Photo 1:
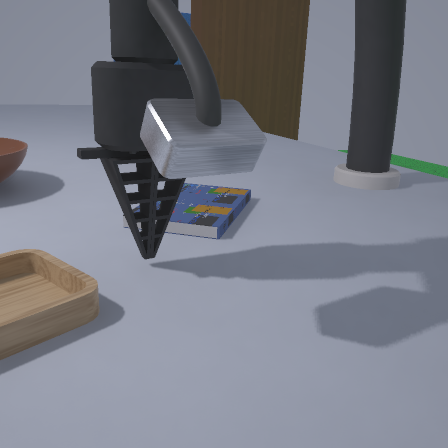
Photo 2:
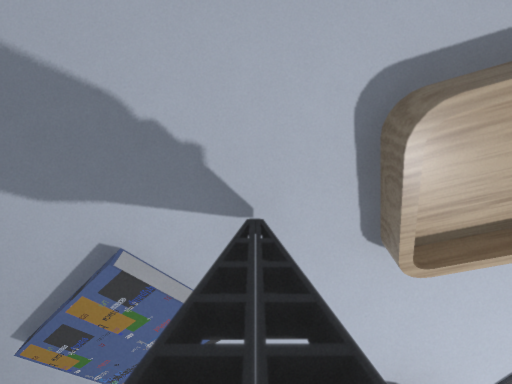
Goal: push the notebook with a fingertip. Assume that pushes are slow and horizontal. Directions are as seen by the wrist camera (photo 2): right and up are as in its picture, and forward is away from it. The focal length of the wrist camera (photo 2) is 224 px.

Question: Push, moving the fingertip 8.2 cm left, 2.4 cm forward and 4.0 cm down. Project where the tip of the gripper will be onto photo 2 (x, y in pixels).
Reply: (119, 284)

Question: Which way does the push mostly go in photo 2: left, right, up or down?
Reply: left

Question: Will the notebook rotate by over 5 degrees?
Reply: Yes

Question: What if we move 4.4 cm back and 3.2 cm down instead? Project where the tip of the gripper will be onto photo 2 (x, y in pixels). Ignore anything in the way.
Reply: (253, 347)
